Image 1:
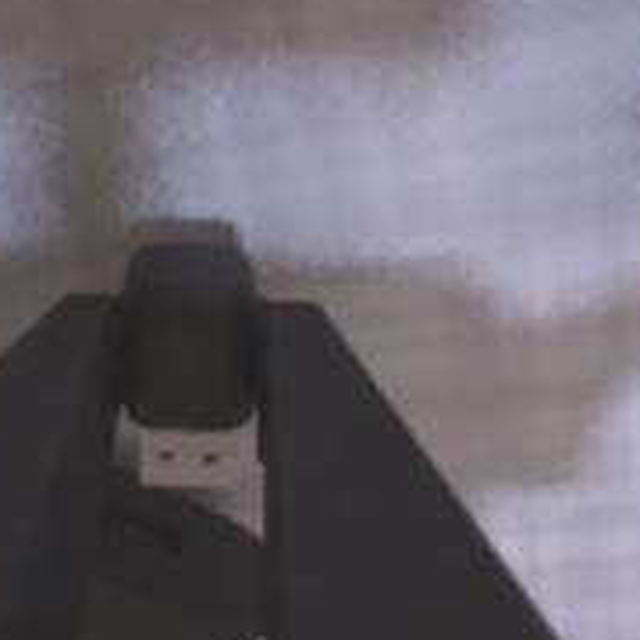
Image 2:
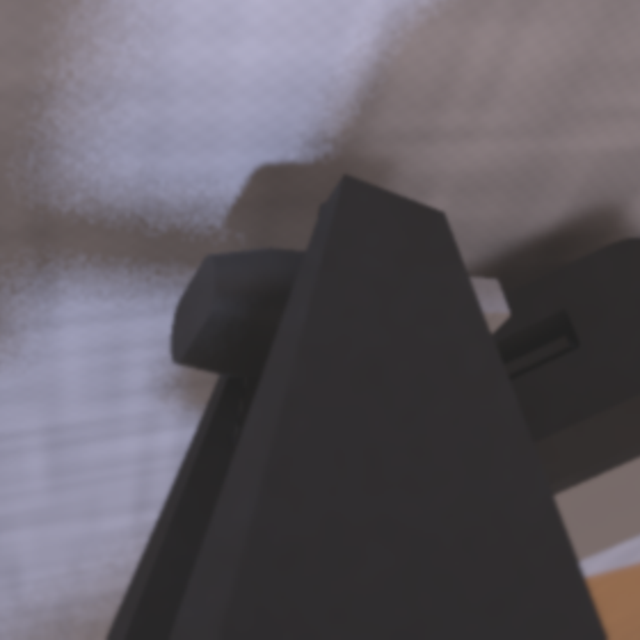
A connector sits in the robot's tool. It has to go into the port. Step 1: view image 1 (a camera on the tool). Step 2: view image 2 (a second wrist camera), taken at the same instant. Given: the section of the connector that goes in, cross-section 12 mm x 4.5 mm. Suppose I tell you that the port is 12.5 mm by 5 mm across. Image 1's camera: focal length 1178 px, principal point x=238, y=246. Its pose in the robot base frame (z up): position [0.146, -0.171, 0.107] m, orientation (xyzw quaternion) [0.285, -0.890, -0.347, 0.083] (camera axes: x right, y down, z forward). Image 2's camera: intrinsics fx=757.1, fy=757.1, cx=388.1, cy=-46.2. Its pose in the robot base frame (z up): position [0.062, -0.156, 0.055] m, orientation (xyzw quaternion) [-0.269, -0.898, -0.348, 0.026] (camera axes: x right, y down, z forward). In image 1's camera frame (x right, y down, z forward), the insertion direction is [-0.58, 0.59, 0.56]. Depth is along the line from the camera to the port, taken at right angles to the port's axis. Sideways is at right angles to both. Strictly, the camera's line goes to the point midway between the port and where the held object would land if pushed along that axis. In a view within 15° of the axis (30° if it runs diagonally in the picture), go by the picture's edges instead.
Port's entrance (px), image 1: x=142, y=526
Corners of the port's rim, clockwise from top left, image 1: x=104, y=492, x=182, y=528, x=179, y=560, x=99, y=524
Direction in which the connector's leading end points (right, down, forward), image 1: [-0.03, 0.76, 0.65]
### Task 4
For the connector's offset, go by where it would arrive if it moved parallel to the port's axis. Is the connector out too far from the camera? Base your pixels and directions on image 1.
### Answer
No
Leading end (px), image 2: x=478, y=325
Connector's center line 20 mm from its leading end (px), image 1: x=189, y=360
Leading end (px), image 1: x=189, y=473
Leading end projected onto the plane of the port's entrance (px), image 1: x=129, y=525
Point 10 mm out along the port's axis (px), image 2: x=503, y=324
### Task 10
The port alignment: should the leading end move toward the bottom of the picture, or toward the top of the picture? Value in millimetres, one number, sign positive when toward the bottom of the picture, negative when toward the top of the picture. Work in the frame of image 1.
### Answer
1.2
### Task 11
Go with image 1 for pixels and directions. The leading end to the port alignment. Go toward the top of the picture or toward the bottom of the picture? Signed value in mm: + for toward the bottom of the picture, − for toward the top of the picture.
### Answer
1.2
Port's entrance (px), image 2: x=530, y=347
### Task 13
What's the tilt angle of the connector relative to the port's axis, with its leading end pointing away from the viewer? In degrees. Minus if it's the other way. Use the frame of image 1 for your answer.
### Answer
19.1
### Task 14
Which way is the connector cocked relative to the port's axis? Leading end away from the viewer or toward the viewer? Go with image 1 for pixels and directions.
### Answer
Away
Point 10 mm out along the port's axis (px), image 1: x=183, y=490
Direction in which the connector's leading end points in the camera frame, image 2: [0.86, 0.26, 0.44]
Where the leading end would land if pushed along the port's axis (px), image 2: x=519, y=358
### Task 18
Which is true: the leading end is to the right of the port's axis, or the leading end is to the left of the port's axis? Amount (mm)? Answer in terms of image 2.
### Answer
Left, 1.7 mm
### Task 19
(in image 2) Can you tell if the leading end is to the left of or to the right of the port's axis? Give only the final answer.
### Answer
Left
